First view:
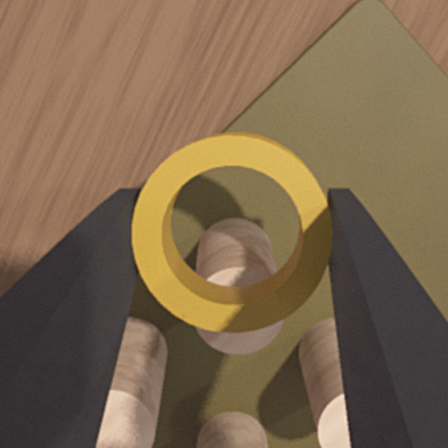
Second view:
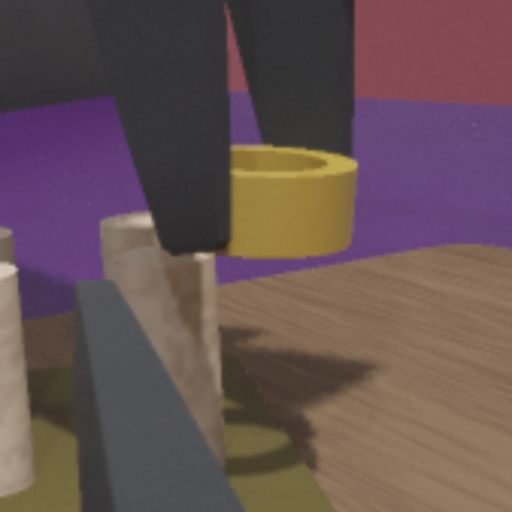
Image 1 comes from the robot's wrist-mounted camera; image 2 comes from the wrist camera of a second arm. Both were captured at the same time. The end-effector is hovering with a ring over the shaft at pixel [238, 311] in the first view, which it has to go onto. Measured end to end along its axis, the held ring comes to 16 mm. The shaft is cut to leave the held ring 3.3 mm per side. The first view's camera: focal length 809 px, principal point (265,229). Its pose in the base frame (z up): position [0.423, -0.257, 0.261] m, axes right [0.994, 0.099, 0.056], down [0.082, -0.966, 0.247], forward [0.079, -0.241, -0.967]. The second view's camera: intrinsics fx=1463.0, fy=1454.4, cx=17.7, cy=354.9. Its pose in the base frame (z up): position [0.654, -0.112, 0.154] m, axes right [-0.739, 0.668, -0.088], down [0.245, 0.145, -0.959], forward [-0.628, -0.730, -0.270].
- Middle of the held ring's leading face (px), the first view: (235,223)
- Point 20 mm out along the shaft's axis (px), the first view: (241,345)
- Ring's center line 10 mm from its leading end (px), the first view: (233,231)
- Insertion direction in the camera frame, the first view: [-0.06, -0.25, 0.97]
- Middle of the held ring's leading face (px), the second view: (252,237)
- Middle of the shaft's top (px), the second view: (164,255)
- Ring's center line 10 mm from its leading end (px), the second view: (255,188)
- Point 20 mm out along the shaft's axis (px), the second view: (158,161)
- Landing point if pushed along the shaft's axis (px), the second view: (253,262)
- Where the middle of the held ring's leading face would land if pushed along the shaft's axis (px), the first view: (234,218)
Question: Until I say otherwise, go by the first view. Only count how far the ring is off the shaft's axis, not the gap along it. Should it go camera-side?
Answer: No.
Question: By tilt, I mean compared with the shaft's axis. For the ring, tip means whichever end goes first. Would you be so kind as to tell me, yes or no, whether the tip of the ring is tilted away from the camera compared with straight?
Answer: Yes
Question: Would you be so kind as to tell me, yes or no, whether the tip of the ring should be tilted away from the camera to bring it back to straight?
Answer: No
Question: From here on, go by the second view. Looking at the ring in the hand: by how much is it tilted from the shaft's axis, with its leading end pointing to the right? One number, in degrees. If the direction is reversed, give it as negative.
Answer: -6
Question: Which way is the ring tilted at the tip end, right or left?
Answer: Left
